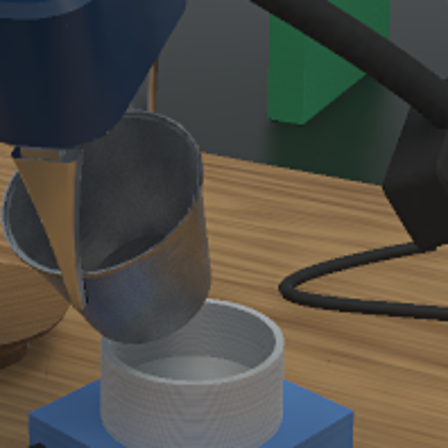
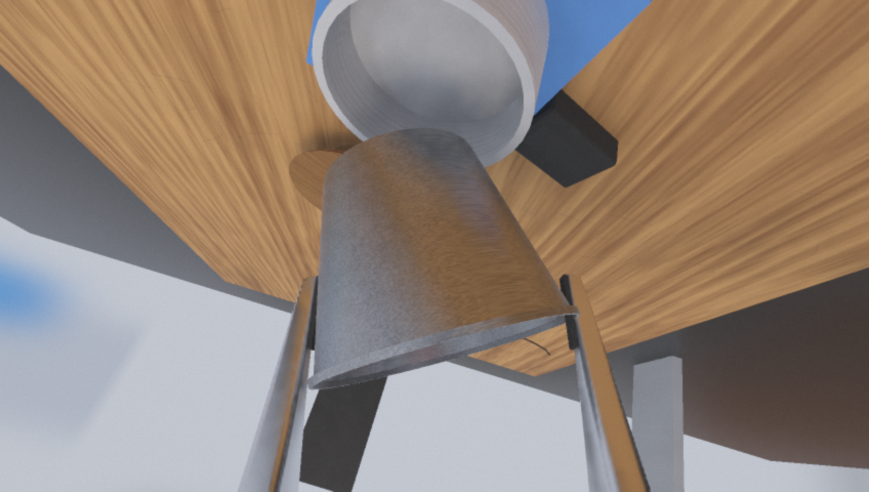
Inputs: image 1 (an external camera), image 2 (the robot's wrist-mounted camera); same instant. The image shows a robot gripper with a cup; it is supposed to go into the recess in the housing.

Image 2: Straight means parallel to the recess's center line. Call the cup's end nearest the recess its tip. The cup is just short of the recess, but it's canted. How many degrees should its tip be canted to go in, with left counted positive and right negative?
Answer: -31°
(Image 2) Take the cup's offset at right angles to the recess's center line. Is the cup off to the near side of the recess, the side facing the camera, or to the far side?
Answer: far
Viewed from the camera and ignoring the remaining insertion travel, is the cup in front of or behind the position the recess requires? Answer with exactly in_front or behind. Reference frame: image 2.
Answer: behind
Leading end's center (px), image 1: (147, 287)
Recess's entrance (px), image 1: (192, 339)
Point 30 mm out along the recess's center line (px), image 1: (193, 269)
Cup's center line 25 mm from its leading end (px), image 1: (129, 248)
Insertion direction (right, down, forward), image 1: [-0.01, 0.98, 0.22]
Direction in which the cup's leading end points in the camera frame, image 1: [0.26, 0.75, 0.61]
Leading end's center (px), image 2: (401, 177)
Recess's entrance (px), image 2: (420, 98)
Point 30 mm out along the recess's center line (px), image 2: (391, 169)
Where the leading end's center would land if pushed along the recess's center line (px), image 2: (415, 140)
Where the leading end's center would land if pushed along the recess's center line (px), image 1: (147, 328)
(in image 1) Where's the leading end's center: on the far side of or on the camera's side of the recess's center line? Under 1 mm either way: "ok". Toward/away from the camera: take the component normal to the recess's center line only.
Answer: Far side
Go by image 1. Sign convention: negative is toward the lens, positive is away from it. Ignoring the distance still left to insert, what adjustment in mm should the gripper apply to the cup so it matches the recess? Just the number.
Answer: -9.0
